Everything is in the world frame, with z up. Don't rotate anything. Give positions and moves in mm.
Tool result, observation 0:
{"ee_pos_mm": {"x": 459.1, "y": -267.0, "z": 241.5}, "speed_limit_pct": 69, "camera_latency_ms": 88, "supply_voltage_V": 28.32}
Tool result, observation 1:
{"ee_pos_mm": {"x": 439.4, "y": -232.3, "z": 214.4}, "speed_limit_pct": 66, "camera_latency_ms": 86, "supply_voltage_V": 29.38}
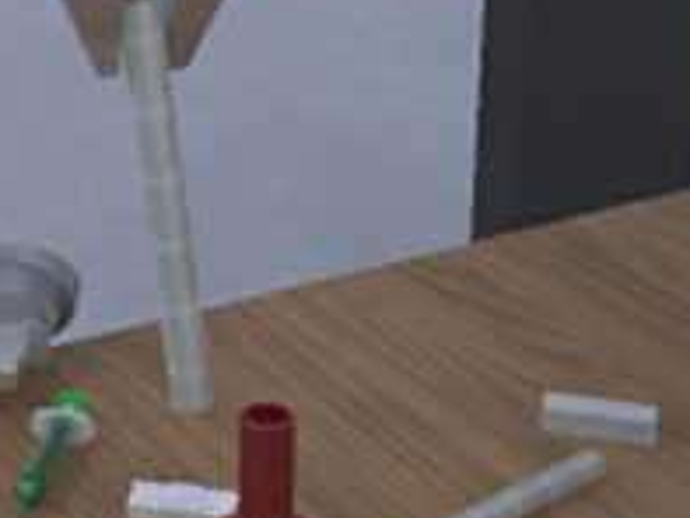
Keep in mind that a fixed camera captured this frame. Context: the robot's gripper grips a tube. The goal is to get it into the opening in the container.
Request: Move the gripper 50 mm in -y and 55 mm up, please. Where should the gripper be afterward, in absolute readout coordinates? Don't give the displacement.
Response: {"x": 439.4, "y": -282.3, "z": 269.4}

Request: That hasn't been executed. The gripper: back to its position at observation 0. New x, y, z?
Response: {"x": 459.1, "y": -267.0, "z": 241.5}
